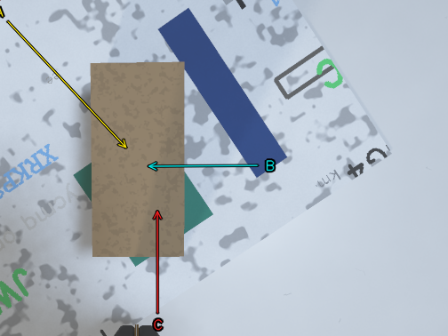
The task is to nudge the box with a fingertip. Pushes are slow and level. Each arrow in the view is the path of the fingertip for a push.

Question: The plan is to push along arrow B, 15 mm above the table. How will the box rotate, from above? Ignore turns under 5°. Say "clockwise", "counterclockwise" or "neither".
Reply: neither
